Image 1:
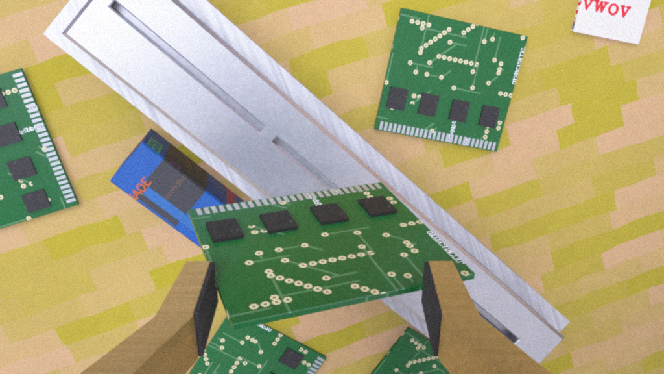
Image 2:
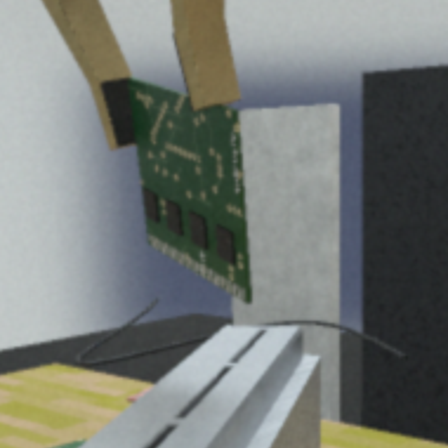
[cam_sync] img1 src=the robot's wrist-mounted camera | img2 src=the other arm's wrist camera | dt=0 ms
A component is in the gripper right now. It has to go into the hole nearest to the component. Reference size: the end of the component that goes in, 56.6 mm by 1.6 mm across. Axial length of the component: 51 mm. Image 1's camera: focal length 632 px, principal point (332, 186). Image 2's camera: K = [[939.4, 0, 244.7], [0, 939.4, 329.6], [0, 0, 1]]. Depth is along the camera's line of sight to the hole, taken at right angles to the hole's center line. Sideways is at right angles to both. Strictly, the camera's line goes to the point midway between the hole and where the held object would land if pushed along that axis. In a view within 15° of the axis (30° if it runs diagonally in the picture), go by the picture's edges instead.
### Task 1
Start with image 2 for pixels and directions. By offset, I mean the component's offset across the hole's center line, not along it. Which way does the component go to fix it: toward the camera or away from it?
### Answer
Toward the camera, 21.1 mm.
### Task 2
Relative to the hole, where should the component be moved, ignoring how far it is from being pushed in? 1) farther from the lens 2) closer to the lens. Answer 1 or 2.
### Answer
2
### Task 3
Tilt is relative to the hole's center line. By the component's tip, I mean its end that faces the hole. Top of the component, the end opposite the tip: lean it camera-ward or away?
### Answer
Away
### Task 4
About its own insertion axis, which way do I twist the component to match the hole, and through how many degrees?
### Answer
Clockwise, through 43 degrees.
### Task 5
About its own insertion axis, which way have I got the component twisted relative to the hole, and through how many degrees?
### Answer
Counterclockwise, through 43 degrees.
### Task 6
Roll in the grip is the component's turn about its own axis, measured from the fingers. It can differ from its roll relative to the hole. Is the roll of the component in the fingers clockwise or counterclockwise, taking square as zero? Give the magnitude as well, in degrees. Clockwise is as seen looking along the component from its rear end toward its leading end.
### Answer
2 degrees clockwise
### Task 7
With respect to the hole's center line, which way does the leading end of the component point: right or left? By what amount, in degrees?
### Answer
4 degrees right
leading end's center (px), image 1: (289, 197)
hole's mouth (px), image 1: (340, 194)
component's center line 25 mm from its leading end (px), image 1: (320, 241)
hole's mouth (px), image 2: (206, 389)
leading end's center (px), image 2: (196, 271)
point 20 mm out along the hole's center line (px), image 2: (204, 315)
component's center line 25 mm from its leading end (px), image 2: (187, 186)
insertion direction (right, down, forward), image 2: [0.02, 0.98, 0.18]
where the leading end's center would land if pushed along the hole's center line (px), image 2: (199, 371)
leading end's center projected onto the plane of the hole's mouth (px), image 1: (281, 172)
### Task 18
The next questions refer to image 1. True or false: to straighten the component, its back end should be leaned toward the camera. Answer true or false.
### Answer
true
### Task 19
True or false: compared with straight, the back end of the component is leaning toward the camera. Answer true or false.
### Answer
false
